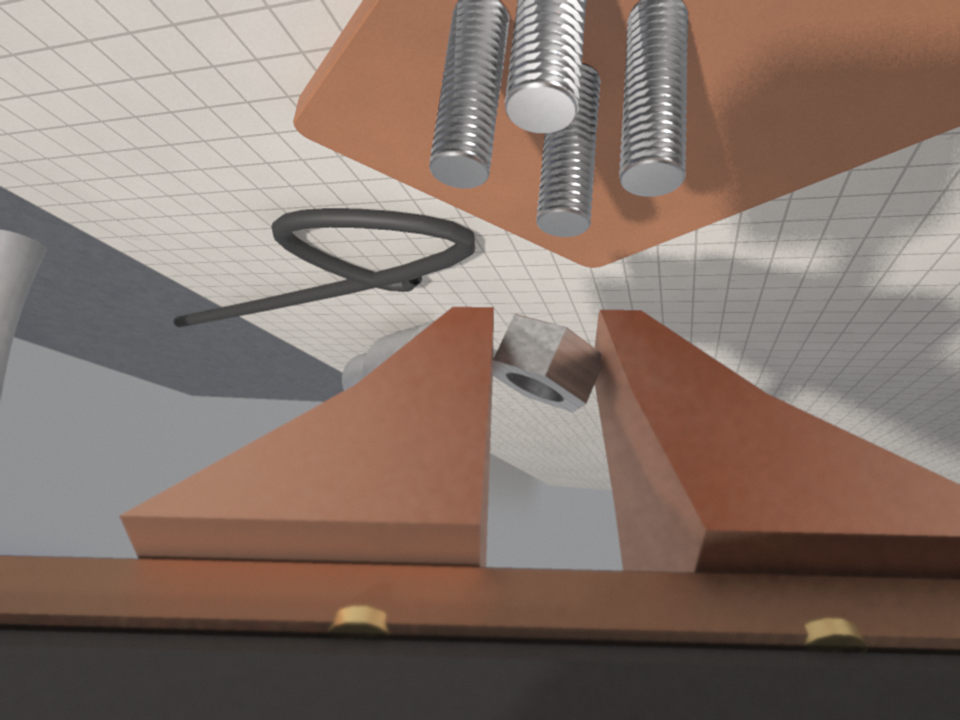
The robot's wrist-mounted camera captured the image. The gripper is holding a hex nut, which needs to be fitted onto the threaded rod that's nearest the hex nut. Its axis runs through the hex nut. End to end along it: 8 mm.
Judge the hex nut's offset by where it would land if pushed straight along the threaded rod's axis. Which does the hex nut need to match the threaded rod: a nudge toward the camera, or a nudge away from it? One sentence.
It needs a nudge away from the camera.

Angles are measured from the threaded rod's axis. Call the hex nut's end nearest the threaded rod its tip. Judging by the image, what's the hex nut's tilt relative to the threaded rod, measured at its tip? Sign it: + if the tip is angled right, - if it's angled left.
18°
